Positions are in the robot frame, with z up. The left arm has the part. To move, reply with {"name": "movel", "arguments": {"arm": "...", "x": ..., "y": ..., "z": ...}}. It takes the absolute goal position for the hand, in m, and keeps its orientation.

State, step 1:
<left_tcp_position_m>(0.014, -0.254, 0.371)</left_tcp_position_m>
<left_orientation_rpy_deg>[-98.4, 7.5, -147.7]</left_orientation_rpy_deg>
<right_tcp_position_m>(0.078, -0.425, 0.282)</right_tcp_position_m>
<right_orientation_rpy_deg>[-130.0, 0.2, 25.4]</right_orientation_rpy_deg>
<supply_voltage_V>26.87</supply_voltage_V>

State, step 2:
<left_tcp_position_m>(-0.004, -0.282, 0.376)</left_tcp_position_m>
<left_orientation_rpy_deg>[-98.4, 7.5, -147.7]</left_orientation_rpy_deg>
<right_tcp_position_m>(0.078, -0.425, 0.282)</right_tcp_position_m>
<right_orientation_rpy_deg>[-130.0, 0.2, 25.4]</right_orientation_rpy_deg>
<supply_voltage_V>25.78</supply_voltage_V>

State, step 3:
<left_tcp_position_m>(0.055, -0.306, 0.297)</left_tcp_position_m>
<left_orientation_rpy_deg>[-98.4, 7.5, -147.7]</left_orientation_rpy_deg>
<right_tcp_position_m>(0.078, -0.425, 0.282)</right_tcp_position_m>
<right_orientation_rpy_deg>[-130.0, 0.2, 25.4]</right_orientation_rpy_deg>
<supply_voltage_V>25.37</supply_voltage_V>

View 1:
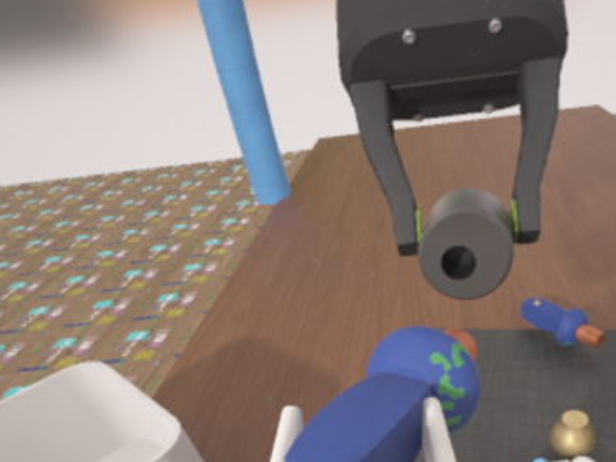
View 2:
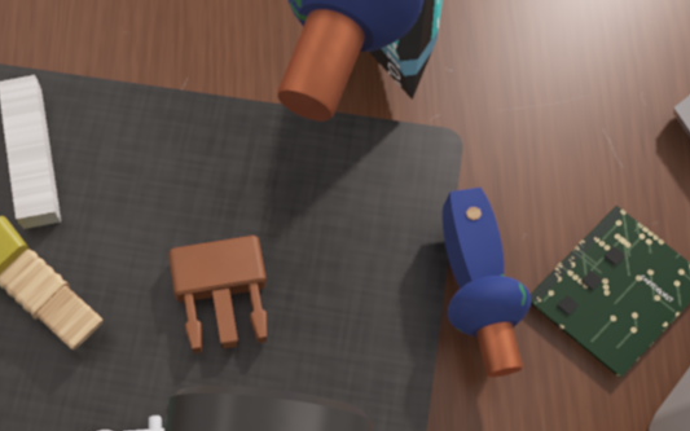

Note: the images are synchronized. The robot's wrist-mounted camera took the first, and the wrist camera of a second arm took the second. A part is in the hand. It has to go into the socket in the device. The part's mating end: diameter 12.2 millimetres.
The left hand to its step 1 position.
{"name": "movel", "arguments": {"arm": "left", "x": 0.014, "y": -0.254, "z": 0.371}}
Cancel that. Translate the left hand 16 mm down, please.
{"name": "movel", "arguments": {"arm": "left", "x": 0.055, "y": -0.306, "z": 0.281}}
